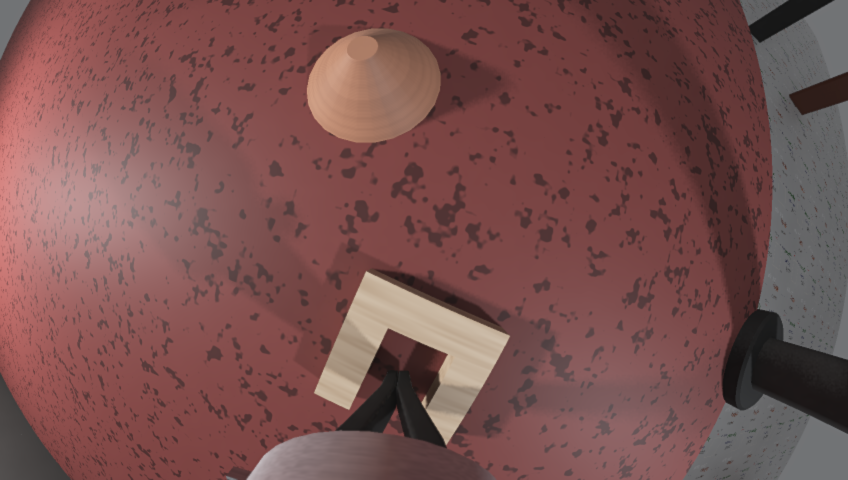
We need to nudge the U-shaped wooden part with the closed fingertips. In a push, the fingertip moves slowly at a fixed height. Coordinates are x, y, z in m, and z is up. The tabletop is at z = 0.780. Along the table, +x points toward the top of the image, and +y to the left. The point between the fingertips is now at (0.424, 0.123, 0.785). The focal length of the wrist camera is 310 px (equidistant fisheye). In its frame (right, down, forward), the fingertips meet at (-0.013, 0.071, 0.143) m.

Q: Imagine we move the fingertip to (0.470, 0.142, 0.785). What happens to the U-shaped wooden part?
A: It slides, and turns clockwise by about 30° (seen from above).
